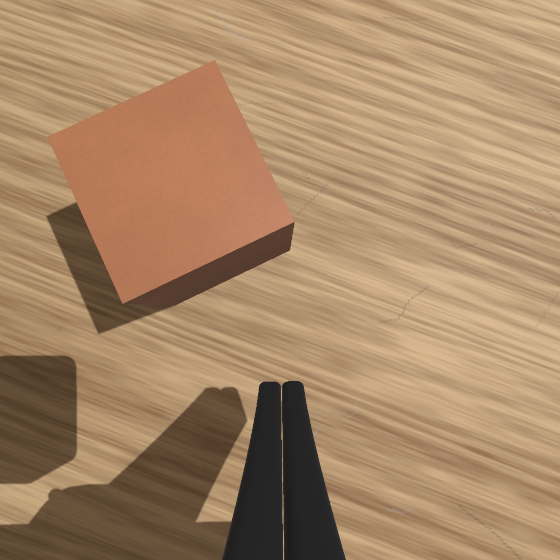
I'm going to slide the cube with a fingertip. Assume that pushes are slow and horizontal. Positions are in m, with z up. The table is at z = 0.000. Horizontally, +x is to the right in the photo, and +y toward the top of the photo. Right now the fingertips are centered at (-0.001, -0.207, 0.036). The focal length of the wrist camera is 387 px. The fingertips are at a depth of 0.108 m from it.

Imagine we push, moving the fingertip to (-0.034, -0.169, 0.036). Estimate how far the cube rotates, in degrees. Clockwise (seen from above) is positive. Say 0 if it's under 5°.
19

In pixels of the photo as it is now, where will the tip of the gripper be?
(163, 265)

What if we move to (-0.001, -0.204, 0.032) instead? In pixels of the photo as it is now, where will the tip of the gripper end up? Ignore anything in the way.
(281, 387)

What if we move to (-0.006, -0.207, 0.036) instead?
(261, 404)

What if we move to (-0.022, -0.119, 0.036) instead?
(209, 97)

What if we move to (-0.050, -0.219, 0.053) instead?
(71, 470)

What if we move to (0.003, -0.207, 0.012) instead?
(292, 386)

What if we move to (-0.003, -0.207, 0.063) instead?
(272, 434)
